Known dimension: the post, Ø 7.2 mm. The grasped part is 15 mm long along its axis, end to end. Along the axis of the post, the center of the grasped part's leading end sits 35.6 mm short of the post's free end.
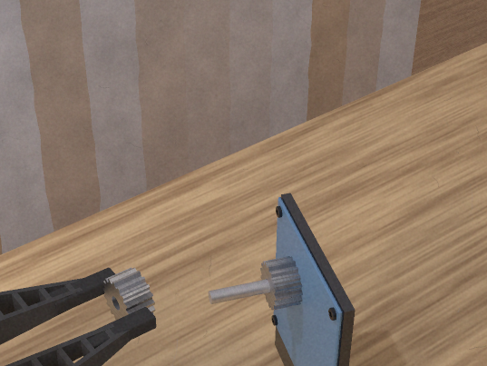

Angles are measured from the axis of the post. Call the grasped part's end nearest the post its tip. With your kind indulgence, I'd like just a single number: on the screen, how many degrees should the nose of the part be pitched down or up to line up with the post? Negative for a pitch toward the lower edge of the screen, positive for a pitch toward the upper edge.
-12°
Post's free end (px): (210, 297)
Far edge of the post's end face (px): (208, 297)

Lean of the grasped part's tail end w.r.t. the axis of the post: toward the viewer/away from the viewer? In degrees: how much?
Toward, 14 deg

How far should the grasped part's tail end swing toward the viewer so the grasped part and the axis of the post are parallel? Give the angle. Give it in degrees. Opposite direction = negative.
-14
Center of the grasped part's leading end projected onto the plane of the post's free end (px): (209, 277)
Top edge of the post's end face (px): (208, 290)
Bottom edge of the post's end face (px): (211, 304)
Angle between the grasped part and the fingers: 0 deg

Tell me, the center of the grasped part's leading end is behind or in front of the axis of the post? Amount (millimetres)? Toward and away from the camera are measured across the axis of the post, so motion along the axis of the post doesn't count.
Unclear from this view: somewhere between 13.0 mm in front and 1.0 mm in front. A closer look or another angle would help.
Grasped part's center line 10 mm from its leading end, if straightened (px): (121, 295)
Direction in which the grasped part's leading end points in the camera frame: [0.80, -0.35, 0.48]
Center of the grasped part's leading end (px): (141, 291)

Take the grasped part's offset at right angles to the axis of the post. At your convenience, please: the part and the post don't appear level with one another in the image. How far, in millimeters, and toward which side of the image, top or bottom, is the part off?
Toward the top, 10.0 mm

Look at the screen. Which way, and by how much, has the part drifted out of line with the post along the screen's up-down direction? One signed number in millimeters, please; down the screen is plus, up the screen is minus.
-10.0 mm
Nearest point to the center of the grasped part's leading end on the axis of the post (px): (142, 311)
